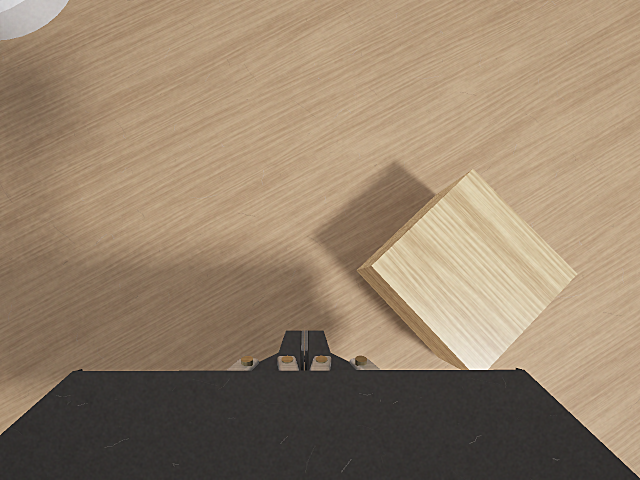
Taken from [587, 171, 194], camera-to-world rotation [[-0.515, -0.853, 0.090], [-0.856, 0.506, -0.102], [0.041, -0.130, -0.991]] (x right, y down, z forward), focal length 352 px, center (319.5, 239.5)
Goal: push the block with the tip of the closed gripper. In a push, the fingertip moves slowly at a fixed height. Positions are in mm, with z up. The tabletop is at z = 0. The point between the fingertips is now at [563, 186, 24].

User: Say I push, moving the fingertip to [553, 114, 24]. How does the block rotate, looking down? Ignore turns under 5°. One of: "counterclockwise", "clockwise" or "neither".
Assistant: neither
